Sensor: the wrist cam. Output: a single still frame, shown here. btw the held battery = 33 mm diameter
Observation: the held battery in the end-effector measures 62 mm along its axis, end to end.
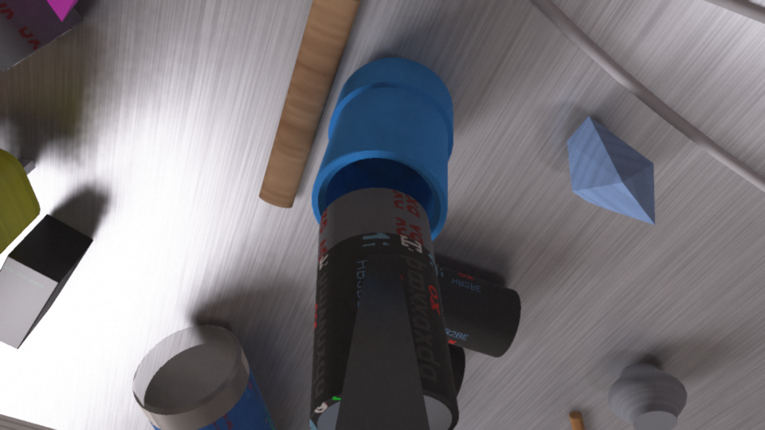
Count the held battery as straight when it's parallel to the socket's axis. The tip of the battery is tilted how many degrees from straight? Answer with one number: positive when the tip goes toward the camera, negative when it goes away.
+5°

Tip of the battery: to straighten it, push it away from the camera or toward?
Away

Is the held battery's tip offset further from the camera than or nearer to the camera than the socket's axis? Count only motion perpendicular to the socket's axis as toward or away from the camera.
further

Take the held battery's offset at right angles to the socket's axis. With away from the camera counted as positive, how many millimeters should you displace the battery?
-3.7 mm

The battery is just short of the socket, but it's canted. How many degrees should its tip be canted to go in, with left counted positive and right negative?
-9°

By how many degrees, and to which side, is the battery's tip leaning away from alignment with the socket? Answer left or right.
9 degrees, left

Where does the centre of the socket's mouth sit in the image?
(378, 208)

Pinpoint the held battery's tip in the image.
(374, 228)

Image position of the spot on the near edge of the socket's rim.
(386, 162)

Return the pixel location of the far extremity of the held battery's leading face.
(367, 263)

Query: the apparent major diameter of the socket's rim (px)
110

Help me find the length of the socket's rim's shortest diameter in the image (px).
87

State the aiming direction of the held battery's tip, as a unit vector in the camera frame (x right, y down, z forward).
[-0.05, -0.69, 0.72]

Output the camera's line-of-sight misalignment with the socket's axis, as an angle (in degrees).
37

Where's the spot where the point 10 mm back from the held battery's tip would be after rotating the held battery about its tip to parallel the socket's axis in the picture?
(370, 250)

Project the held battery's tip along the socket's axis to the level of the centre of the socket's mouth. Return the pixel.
(376, 217)
